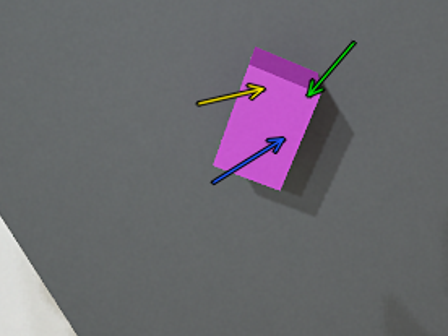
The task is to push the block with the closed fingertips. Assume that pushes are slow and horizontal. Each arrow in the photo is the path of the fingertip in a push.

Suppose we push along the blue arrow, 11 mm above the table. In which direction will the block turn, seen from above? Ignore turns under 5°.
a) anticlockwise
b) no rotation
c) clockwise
a
